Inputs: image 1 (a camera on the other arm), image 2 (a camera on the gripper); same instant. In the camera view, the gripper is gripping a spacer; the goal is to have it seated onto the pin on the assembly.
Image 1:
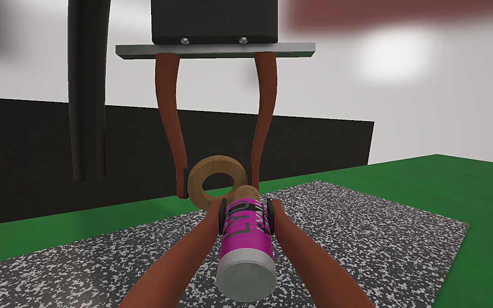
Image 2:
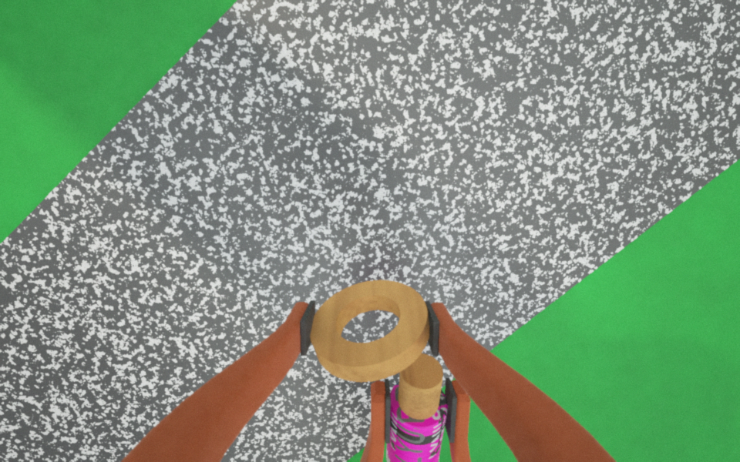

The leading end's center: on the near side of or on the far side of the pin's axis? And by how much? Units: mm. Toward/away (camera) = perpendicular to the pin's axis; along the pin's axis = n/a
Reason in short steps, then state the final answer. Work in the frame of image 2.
Image 2: leading end at (371, 332), pin at (421, 370)
Image 1: leading end at (219, 187), pin at (246, 196)
Let g be the gap along the axis, d the offset away from image 2's camera, and s the offset to the right in image 2
s ≈ -17.5 mm
In image 2 it looks 8.9 mm out along the axis: 0.64 g + 0.77 d + 0.08 s = 8.9
In image 1 it looks 5.2 mm out along the axis: 0.57 g - 0.82 d + 0.1 s = 5.2
Solving: g = 14.3 mm, d = 1.5 mm
Final answer: 1.5 mm to the far side
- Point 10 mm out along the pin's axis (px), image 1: (246, 186)
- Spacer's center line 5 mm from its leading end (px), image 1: (218, 183)
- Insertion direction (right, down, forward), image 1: [0.00, 0.41, -0.91]
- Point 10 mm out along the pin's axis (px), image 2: (423, 349)
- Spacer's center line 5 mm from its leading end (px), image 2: (368, 321)
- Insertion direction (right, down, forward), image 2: [0.00, 0.87, 0.49]
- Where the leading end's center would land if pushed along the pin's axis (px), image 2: (371, 362)
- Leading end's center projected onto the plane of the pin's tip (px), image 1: (216, 201)
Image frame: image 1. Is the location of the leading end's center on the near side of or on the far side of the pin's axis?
Far side
